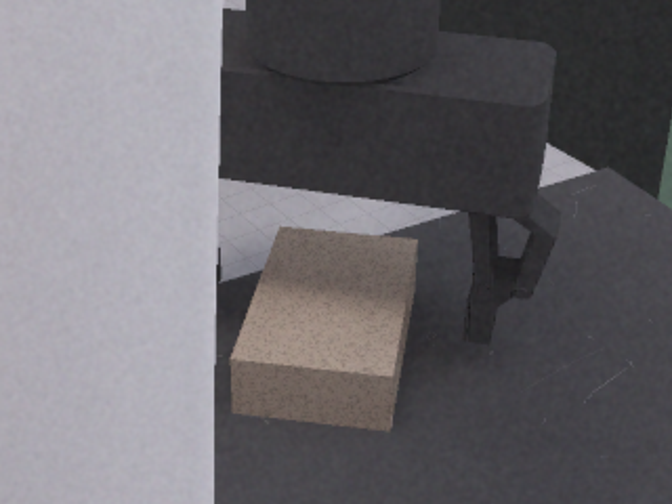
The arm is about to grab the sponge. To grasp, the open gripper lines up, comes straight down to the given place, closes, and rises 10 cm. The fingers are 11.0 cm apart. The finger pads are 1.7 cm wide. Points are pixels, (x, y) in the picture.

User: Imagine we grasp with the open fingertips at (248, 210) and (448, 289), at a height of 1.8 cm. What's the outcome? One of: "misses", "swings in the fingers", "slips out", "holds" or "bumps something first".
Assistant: slips out
